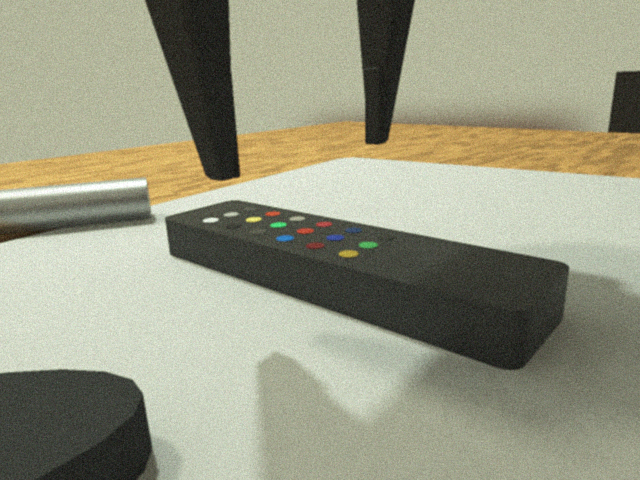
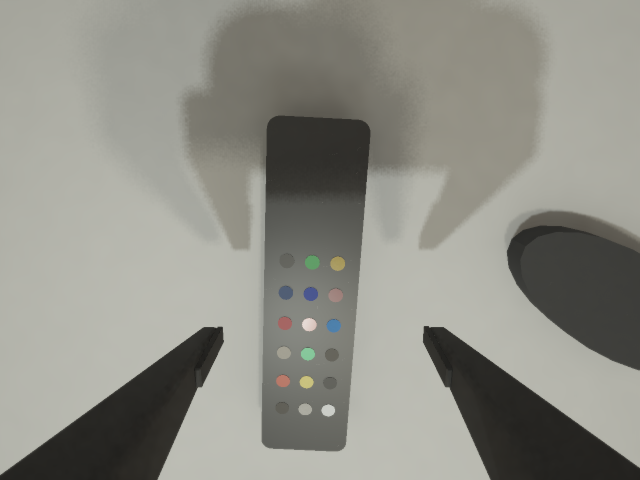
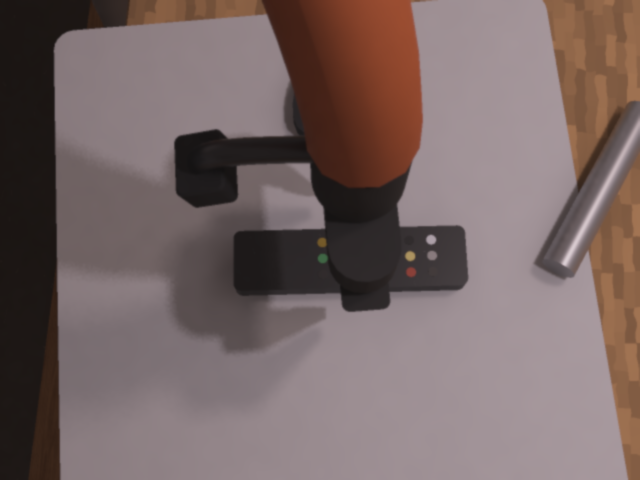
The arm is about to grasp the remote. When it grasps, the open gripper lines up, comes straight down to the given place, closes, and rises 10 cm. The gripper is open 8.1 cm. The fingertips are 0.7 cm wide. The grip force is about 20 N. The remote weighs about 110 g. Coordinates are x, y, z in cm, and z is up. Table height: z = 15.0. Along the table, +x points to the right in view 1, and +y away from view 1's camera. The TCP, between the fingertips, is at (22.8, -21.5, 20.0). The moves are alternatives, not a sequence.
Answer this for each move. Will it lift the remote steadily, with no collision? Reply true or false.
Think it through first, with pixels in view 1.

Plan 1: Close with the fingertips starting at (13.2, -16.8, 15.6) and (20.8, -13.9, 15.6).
Open fingertips: (123, 241) and (281, 220)
Their height above the table: 0.6 cm
Way in: clear.
The fingers overlap it by 1.2 cm from their tips.
They meet a corner or a slope.
That's too steep for friction to hold.
Answer: false

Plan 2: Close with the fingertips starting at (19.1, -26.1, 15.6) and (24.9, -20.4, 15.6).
Open fingertips: (197, 325) and (367, 257)
Their height above the table: 0.6 cm
Way in: a finger hits the remote at (373, 233).
Answer: false

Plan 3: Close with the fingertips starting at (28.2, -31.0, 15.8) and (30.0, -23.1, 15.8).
Open fingertips: (568, 414) and (515, 273)
Their height above the table: 0.8 cm
Way in: clear.
The fingers overlap it by 1.0 cm from their tips.
They meet a corner or a slope.
That's too steep for friction to hold.
Answer: false

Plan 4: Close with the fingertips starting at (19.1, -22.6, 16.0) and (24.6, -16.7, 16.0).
Open fingertips: (217, 273) and (354, 224)
Their height above the table: 1.0 cm
Way in: clear.
The fingers overlap it by 0.8 cm from their tips.
Width at the pads: 4.5 cm
Once gripped, the pads press on it head-on.
Weight: about 110 g
Center of mass: (328, 257), 1.9 cm horizontally from the middle of where it's gripped
The pads can hold that.
Answer: true

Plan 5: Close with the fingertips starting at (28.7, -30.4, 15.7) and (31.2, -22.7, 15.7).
Open fingertips: (577, 400) and (543, 270)
Their height above the table: 0.7 cm
Way in: clear.
The fingers overlap it by 1.1 cm from their tips.
They only catch its edge, so the first finger pushes it aside.
Answer: false

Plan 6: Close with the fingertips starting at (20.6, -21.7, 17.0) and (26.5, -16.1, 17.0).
Open fingertips: (260, 238) and (391, 199)
Their height above the table: 2.0 cm
Way in: clear.
Between the pads: nothing. They close 0.2 cm short of it.
Answer: false

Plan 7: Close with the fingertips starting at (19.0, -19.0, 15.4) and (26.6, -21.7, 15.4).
Open fingertips: (232, 255) and (413, 271)
Their height above the table: 0.4 cm
Way in: a finger hits the remote at (414, 241).
Answer: false
